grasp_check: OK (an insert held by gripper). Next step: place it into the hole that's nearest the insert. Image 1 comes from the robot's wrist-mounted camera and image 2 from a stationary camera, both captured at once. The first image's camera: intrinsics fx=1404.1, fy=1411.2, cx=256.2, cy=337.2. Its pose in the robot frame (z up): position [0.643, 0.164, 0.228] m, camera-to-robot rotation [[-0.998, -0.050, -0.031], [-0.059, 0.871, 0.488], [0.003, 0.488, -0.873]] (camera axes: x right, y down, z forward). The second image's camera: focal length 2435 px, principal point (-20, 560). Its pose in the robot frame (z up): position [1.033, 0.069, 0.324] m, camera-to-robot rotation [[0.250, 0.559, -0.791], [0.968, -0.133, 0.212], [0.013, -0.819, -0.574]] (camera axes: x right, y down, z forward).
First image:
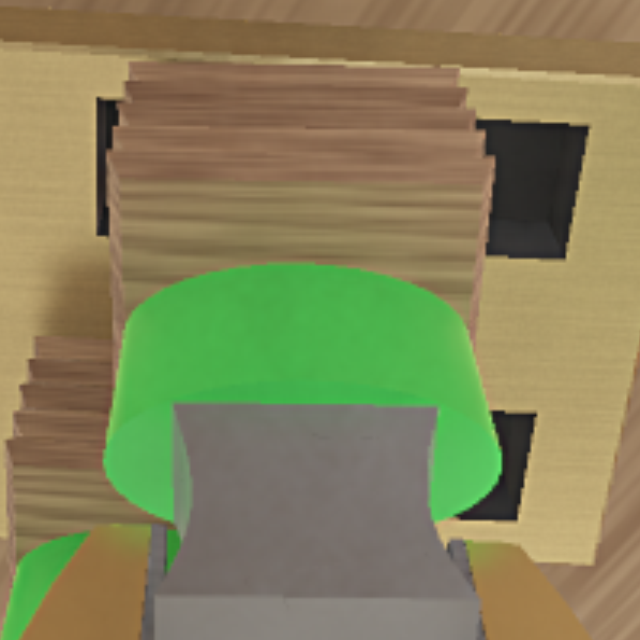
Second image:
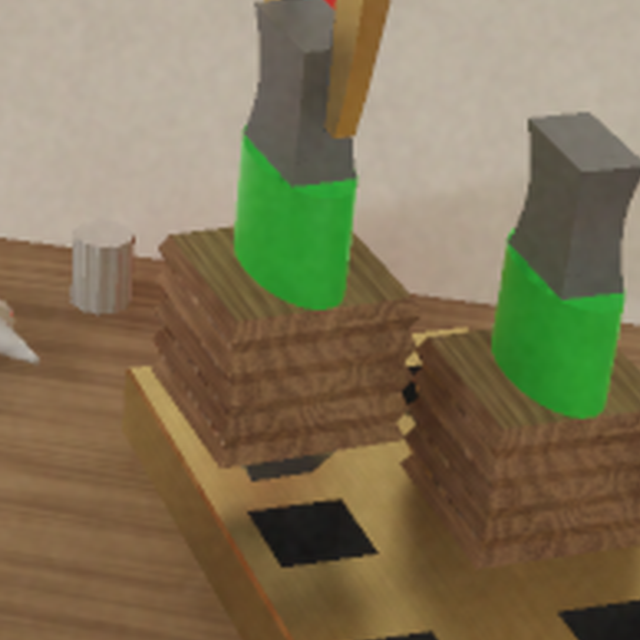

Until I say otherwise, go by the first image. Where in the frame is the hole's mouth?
(171, 172)
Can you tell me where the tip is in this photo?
(286, 174)
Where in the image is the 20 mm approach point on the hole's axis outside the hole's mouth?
(163, 232)
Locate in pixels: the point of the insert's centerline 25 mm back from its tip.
(291, 254)
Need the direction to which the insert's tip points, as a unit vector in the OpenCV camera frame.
[0.00, -0.49, 0.87]
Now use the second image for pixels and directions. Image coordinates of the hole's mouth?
(312, 532)
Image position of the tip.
(269, 460)
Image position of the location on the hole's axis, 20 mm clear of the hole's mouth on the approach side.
(321, 450)
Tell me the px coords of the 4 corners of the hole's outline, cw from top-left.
(246, 511), (341, 498), (379, 554), (281, 568)
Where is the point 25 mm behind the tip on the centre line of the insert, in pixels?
(279, 356)
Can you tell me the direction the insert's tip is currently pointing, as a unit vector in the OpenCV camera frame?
[-0.01, 0.82, 0.57]
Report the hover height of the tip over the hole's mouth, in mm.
8.3
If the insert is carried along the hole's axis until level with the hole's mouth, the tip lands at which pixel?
(266, 493)
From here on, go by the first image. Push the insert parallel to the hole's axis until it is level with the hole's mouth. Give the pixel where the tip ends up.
(285, 151)
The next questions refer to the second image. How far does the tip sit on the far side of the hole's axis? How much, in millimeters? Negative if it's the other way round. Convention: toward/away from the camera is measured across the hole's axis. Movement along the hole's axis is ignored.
13.1
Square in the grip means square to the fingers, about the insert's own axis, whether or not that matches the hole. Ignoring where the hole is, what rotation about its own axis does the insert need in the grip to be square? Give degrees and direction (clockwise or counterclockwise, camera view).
2° clockwise
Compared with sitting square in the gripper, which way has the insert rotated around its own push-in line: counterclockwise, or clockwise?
It has rotated counterclockwise, by 2 degrees.
